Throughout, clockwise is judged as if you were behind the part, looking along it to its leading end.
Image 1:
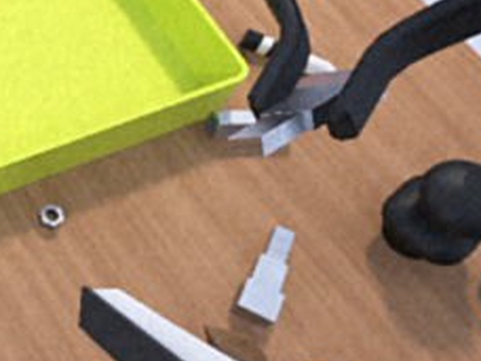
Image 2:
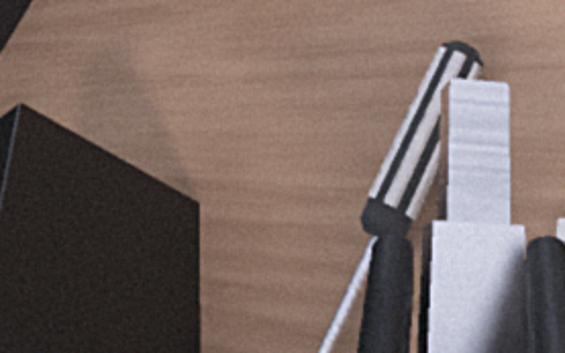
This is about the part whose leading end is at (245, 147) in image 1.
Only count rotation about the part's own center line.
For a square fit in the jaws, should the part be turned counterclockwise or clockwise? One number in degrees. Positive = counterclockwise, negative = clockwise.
+17
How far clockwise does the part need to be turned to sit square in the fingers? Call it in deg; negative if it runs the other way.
-17
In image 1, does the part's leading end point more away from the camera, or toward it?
toward
